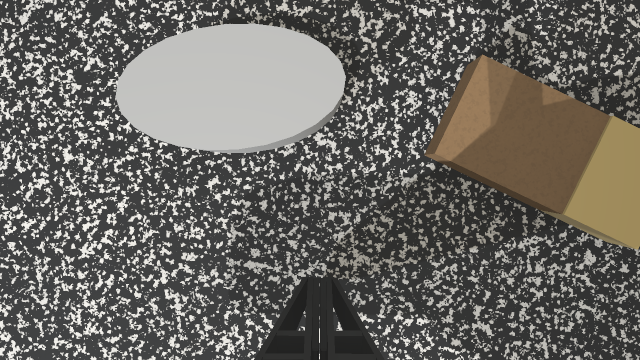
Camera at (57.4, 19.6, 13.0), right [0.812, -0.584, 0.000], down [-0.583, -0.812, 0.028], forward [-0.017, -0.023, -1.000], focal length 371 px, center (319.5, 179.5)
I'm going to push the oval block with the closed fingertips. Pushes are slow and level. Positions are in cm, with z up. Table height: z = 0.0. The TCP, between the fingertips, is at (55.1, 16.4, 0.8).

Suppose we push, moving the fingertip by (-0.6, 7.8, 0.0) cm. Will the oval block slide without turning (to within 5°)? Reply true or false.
false

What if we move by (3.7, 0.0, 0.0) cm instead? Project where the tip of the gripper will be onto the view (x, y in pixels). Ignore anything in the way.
(411, 223)
